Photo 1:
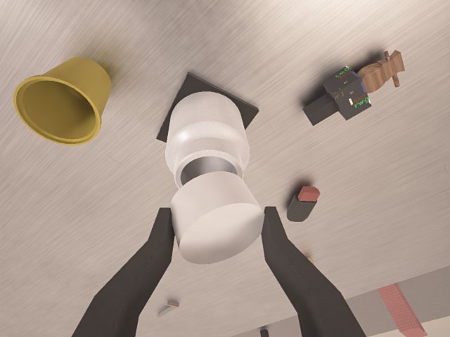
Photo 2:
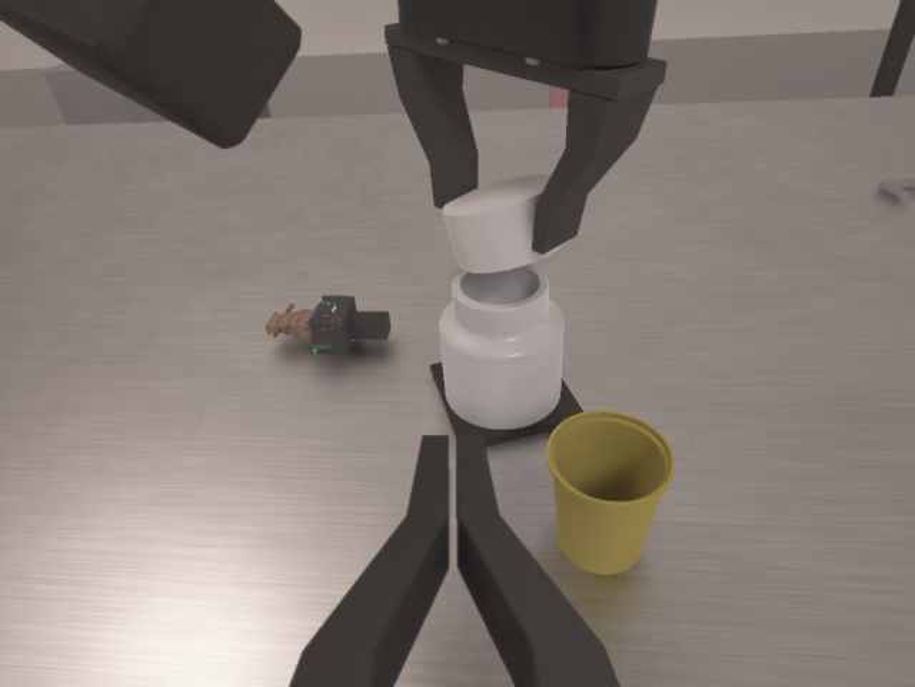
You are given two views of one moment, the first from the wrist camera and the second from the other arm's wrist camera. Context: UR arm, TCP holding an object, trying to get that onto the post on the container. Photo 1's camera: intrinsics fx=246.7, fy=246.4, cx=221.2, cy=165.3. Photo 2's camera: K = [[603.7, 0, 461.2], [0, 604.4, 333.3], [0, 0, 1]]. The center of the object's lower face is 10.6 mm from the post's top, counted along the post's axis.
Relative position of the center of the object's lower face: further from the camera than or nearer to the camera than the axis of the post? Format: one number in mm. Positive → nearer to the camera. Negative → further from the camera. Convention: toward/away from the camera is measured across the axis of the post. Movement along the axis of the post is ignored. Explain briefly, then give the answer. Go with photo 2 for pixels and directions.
Photo 2: leading end at (512, 250), post at (500, 282)
Photo 1: leading end at (209, 202), post at (209, 178)
Let g be the gap along the axis, d the offset away from photo 2's camera, and s the offset to the right in photo 2
s ≈ 4.5 mm
In photo 2 it looks 11.3 mm out along the axis: 0.85 g + 0.52 d - 0.01 s = 11.3
In photo 1 it looks -0.5 mm across the axis (right is positive): 0.66 d - 0.75 s = -0.5
Solving: g = 10.7 mm, d = 4.4 mm
So: -4.4
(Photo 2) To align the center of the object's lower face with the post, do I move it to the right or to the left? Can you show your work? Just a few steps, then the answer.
Leading end at (512, 250), post at (500, 282)
Gap along the axis ≈ 10.6 mm
Pushed straight on, it lands at (512, 276)
Its miss has a component of 12.5 px to the right
Scale that way ≈ 2.79 px/mm
Offset = 12.5 / 2.79 = 4.5 mm
So: Left
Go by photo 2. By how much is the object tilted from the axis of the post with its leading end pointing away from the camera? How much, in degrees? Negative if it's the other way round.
-10
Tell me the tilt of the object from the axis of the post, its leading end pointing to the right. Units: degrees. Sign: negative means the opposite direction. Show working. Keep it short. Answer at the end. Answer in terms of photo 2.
Leading end at (512, 250)
20 mm back along its center line: (497, 195)
If it were straight, that would be at (511, 196)
The difference has a component of 13.5 px to the left
At about 2.99 px/mm, that's 13.5 / 2.99 = 4.5 mm
Its tail end leans asin(4.5 / 20) = 13° that way, so its leading end points to the right
So: 13
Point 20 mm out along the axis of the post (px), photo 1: (210, 209)
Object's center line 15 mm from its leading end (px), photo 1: (220, 226)
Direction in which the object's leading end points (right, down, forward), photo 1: [-0.35, -0.60, 0.72]
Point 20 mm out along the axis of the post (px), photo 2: (498, 231)
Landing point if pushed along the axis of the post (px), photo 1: (208, 186)
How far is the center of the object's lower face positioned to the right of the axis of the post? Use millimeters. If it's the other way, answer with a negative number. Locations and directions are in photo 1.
-0.5
